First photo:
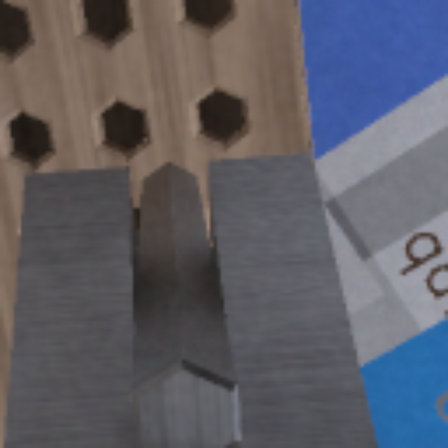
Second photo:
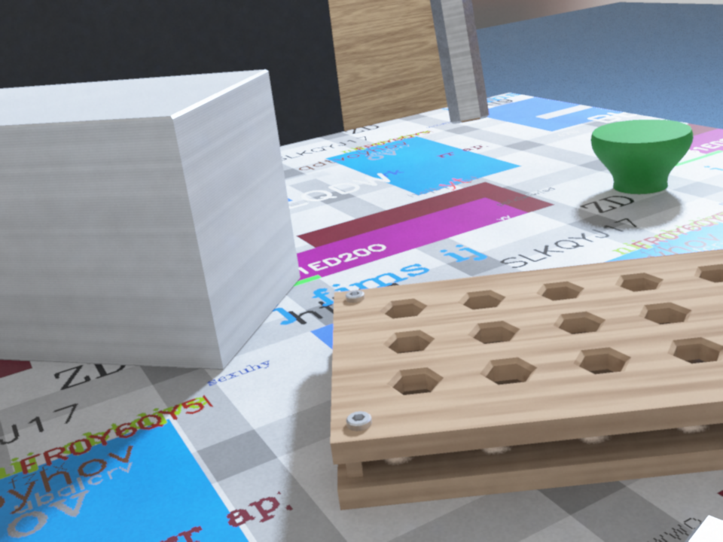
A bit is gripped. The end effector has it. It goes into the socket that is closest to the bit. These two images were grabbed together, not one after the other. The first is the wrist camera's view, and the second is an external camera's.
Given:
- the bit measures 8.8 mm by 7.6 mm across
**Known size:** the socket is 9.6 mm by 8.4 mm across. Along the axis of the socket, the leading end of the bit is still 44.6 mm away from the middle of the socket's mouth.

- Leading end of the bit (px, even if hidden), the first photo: [170, 193]
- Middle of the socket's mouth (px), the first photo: [219, 118]
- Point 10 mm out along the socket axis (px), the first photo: [211, 132]
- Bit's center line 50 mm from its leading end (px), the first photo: [177, 294]
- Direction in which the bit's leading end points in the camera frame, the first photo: [-0.02, -0.36, 0.93]
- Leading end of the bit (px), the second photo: [470, 120]
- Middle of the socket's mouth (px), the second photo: [481, 299]
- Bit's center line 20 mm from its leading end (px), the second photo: [455, 29]
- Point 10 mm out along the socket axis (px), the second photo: [479, 261]
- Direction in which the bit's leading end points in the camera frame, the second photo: [0.19, 0.96, 0.20]
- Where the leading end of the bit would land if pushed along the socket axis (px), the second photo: [481, 301]
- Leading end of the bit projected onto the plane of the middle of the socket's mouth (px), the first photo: [211, 117]
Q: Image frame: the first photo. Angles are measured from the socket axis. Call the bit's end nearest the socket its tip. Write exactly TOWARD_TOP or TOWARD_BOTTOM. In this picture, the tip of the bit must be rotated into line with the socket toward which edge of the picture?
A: TOWARD_TOP
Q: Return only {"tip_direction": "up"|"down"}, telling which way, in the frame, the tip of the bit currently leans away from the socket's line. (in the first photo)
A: {"tip_direction": "down"}
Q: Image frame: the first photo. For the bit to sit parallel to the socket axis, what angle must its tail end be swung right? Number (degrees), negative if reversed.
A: -10
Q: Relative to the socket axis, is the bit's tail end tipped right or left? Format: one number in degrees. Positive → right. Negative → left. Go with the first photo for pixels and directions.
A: 10
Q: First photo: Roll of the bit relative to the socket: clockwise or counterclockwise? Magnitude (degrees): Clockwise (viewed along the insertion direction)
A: Clockwise, 4°
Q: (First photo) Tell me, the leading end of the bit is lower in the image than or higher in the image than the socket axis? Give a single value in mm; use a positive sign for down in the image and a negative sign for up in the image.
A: 0.0
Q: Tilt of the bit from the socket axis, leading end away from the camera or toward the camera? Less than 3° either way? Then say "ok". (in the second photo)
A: Toward
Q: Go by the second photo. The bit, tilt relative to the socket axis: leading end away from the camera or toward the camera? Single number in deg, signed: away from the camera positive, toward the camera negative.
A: -10
